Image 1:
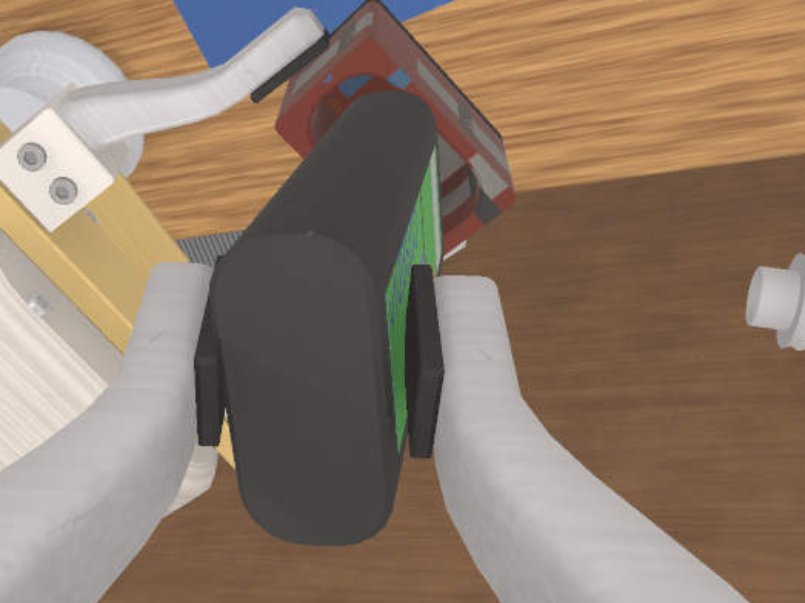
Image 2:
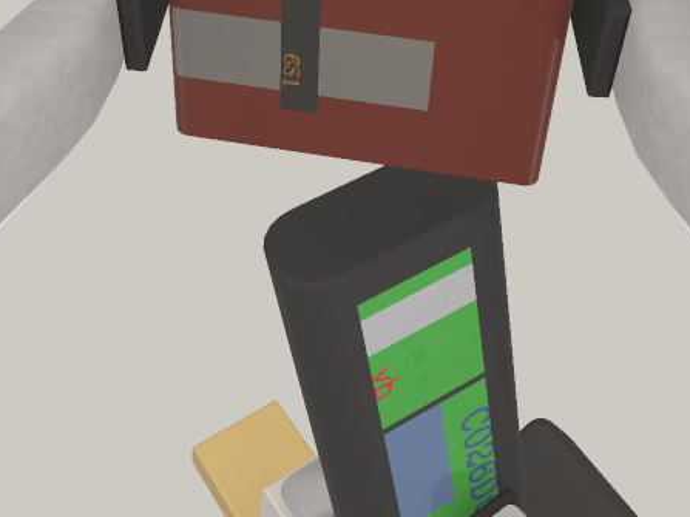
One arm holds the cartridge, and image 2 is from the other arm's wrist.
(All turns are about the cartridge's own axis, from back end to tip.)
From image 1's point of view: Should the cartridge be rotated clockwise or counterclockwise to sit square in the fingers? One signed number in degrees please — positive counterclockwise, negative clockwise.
-8.7
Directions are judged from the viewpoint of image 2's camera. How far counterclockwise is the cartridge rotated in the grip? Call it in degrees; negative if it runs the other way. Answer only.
-8.7
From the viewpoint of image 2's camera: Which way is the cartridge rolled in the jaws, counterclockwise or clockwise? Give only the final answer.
Clockwise
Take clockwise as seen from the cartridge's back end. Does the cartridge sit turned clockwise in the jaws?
No
